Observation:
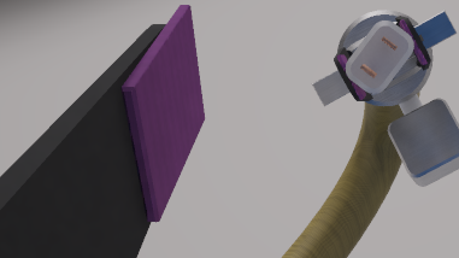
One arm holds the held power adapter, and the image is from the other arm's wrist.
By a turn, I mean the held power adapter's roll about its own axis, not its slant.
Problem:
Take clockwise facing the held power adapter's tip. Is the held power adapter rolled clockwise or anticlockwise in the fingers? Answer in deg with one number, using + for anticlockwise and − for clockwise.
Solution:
24

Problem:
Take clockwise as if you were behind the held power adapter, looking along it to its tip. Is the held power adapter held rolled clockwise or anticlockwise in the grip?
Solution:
Clockwise

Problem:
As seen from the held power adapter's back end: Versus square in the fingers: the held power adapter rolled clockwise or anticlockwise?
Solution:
Clockwise
